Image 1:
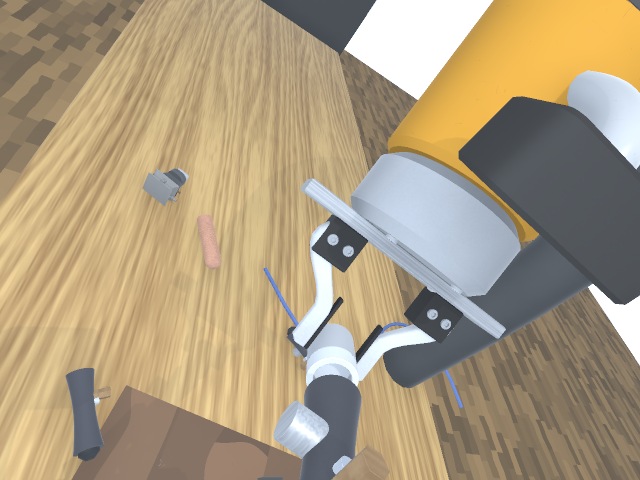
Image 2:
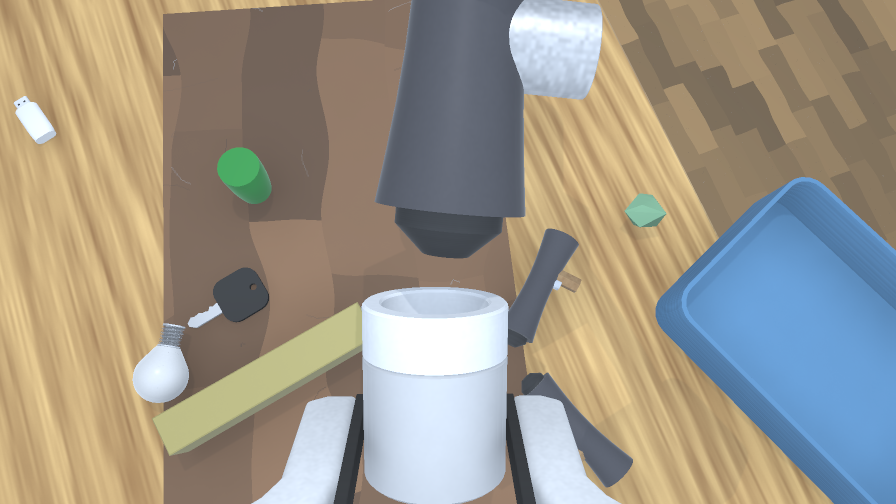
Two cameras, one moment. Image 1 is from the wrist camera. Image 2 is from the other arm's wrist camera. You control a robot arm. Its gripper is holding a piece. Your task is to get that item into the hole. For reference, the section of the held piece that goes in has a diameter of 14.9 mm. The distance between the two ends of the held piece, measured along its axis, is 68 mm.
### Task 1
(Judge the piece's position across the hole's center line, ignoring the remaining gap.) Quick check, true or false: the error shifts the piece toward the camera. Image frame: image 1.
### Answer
True
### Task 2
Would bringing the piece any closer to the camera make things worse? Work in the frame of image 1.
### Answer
Yes
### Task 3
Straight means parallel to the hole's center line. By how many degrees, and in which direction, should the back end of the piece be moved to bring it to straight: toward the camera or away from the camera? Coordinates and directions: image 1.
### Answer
3°, away from the camera
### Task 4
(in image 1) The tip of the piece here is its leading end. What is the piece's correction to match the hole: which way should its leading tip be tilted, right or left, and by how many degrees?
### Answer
Left, 4 degrees
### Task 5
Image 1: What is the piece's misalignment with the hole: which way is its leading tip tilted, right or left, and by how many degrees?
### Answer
Right, 4 degrees
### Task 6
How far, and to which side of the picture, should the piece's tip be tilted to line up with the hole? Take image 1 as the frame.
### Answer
4° to the left
